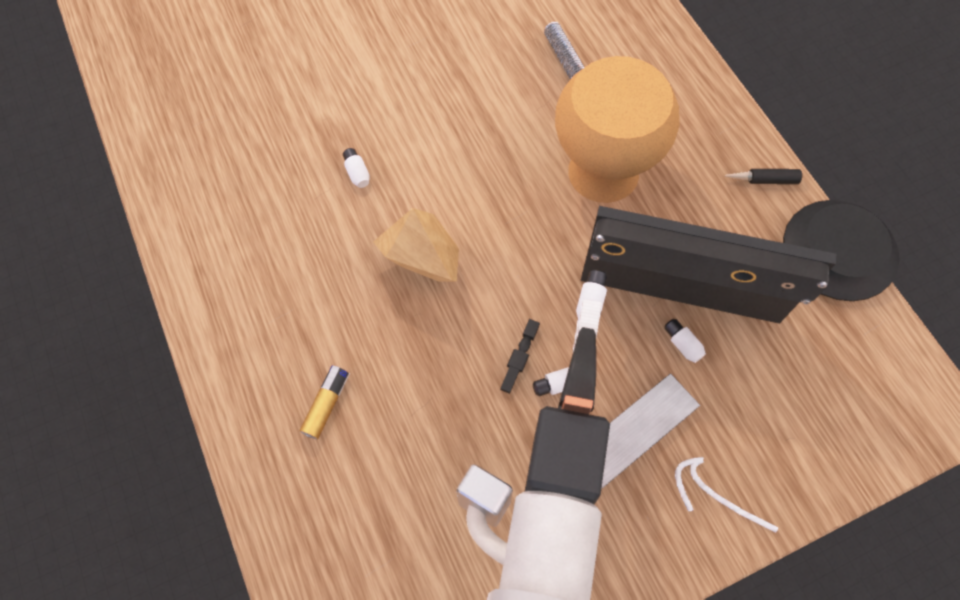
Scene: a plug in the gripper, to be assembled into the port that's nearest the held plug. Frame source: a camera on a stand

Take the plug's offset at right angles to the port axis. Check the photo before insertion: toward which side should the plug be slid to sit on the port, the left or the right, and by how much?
The right, 7.6 mm
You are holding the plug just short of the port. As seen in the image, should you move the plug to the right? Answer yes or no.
Yes
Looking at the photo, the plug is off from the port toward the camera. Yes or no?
Yes
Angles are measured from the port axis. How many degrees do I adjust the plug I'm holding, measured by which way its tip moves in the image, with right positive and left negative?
-3.0°
